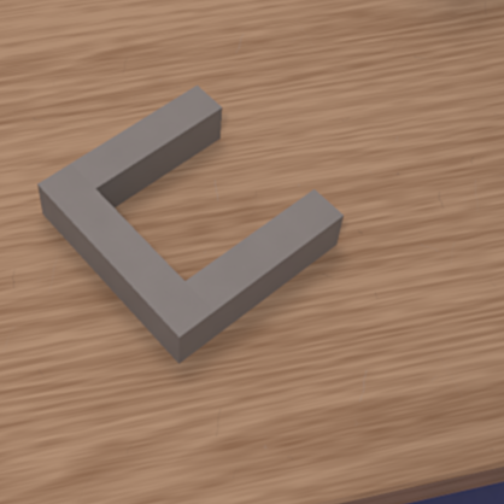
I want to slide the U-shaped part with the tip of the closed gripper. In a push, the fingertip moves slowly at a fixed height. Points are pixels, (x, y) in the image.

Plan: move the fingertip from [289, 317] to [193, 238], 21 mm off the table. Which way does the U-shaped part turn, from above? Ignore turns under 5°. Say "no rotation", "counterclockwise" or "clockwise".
no rotation
